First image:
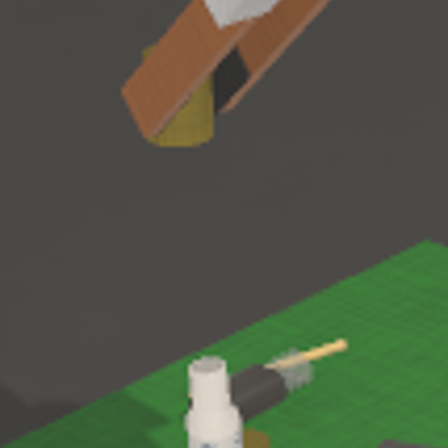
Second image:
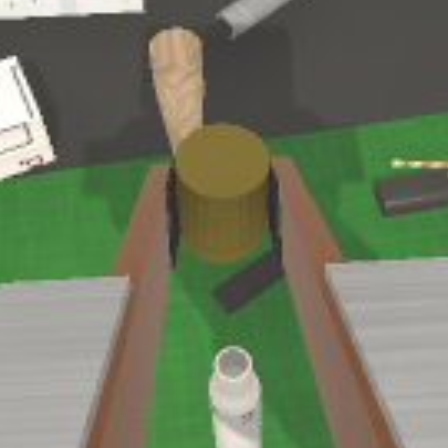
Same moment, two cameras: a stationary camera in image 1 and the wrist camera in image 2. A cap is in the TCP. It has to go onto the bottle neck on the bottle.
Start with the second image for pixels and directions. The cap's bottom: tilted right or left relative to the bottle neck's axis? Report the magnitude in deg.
Left, 2.6 deg
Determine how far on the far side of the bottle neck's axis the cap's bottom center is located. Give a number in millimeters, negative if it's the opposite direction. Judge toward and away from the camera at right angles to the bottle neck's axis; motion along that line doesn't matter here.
0
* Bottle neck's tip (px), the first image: (207, 365)
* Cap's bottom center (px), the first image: (180, 135)
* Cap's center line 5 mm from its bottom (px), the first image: (179, 116)
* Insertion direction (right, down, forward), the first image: [0.11, 0.92, 0.38]
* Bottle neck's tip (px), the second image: (232, 363)
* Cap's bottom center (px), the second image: (221, 226)
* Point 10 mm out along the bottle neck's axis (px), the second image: (231, 347)
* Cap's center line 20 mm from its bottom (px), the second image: (222, 167)
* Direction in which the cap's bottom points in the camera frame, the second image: [0.01, 0.60, 0.80]
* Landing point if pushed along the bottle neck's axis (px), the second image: (231, 364)
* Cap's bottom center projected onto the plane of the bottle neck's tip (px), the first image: (206, 366)
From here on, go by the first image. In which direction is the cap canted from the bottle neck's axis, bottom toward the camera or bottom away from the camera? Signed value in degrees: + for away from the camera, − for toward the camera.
-0.2
